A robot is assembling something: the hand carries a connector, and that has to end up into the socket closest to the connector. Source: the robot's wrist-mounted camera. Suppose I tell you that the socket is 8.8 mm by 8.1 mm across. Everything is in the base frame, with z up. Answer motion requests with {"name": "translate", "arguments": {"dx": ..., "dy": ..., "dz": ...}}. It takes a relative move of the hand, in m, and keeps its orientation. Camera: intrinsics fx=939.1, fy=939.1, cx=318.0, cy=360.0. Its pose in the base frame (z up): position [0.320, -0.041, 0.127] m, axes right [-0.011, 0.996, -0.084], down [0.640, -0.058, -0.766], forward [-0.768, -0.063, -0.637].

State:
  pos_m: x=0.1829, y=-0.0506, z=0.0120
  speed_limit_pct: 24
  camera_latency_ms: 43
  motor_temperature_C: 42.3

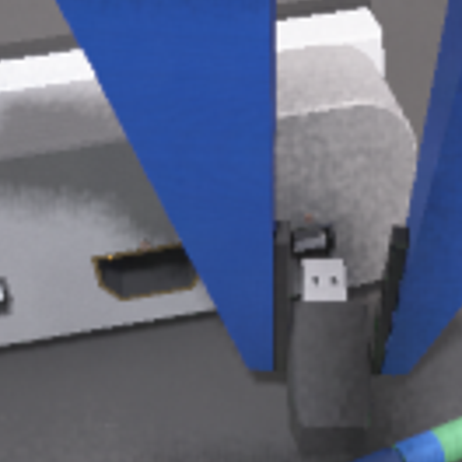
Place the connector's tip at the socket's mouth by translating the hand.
{"name": "translate", "arguments": {"dx": -0.0103, "dy": -0.0023, "dz": -0.0007}}
